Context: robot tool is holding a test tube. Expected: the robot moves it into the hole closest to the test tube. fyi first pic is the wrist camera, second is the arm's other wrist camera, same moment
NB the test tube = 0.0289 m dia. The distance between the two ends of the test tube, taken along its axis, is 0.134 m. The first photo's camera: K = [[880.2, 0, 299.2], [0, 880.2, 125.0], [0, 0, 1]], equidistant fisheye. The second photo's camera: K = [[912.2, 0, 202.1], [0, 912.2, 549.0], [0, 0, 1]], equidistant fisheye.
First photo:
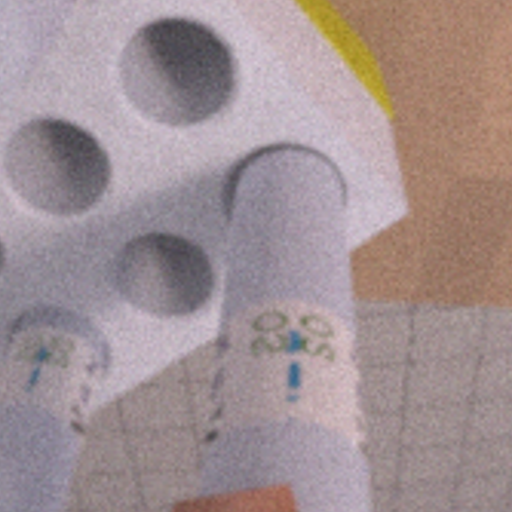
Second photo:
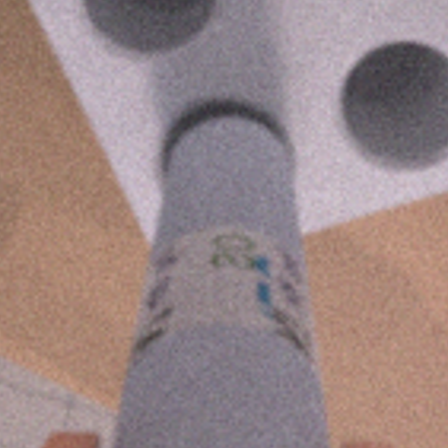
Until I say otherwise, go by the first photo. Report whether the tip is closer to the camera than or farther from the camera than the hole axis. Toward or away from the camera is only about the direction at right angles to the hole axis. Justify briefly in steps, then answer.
The first photo: tip at (289,195), hole at (284,198)
The second photo: tip at (230,174), hole at (223,163)
Let g be the gap along the axis, d the offset away from the first photo's camera, and s the offset to the right in the first photo
s ≈ 1.4 mm
In the first photo it looks -0.7 mm out along the axis: 0.49 g + 0.87 d - 0.01 s = -0.7
In the second photo it looks 1.6 mm across the axis (right is positive): -0.96 d - 0.27 s = 1.6
Solving: g = 2.3 mm, d = -2.1 mm
So: closer
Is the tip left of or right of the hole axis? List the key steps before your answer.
Tip at (289,195), hole at (284,198)
Gap along the axis ≈ 2.2 mm
Pushed straight in, it lands at (289,191)
Its miss has a component of 5.1 px right
Scale that way ≈ 3.69 px/mm
Offset = 5.1 / 3.69 = 1.4 mm
So: right
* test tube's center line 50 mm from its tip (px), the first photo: (287,307)
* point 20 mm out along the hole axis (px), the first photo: (283,237)
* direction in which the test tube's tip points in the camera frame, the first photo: [0.00, -0.42, 0.91]
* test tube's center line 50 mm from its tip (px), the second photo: (227,261)
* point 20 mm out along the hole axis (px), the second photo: (222,192)
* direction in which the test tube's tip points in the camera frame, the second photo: [0.04, -0.68, 0.73]
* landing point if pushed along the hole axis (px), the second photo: (230,171)
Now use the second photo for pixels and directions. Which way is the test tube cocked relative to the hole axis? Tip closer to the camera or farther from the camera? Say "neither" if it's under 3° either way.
neither
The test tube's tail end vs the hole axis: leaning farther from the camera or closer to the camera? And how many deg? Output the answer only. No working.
0°
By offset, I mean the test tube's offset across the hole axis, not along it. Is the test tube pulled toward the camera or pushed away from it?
pushed
